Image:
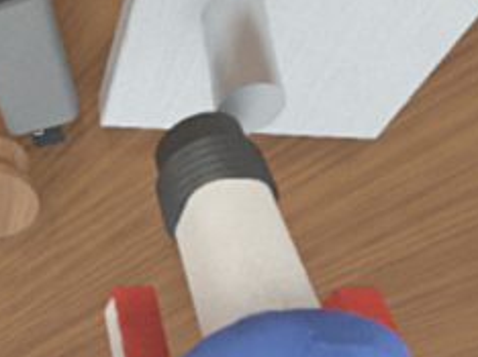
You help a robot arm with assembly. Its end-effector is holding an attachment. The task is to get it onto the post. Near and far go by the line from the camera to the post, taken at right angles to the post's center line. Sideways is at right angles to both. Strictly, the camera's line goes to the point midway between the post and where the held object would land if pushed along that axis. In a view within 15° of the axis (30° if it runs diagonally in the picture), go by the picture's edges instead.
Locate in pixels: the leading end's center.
(197, 147)

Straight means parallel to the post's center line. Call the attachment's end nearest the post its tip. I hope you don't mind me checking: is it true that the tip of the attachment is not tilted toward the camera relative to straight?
Yes

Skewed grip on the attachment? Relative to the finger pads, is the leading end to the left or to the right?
Right

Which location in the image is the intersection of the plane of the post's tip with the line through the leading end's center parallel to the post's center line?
(196, 140)

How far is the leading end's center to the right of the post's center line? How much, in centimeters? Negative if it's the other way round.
-1.1

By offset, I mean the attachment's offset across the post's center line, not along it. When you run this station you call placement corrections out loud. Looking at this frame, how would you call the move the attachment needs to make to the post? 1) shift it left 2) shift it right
2

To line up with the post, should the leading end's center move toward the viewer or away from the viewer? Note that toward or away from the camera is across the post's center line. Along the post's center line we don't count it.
Toward

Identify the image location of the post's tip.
(249, 110)

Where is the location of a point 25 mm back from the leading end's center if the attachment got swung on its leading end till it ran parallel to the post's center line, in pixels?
(207, 231)

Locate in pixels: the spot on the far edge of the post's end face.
(251, 132)

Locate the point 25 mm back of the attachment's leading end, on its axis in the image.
(222, 219)

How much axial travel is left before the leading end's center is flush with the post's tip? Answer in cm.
0.2 cm

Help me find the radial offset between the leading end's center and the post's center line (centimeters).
1.2
